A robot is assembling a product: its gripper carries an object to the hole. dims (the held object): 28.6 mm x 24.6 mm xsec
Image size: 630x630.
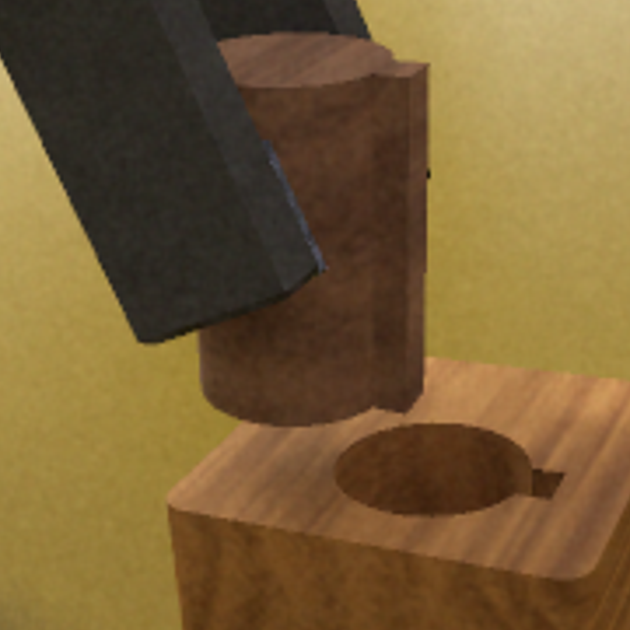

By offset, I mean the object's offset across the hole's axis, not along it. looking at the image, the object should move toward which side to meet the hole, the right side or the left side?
the right side
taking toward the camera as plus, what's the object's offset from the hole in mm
-4.3 mm
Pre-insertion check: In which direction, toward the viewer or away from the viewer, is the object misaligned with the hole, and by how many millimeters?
Away from the viewer, 4.3 mm
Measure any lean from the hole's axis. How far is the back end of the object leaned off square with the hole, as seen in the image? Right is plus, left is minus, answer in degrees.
3°
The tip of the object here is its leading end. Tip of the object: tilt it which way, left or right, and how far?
3° to the right
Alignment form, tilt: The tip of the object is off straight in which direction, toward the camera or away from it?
The tip is off straight by 3° away from the camera.
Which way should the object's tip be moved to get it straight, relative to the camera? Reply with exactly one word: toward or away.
toward
